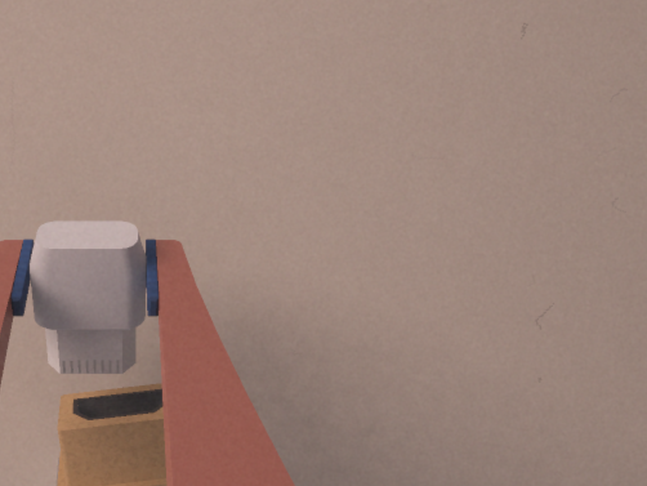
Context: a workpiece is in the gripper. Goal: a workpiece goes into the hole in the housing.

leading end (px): (92, 361)
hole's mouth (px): (120, 404)
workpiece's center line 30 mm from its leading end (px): (87, 242)
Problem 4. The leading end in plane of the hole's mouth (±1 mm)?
no
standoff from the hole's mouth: 11.0 mm
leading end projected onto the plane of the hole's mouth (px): (98, 407)
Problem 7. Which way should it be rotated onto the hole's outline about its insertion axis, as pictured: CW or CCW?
CCW
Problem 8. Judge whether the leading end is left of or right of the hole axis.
left
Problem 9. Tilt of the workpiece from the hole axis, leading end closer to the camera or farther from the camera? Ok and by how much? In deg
farther, 19°
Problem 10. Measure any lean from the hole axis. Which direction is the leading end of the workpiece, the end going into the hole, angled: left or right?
left
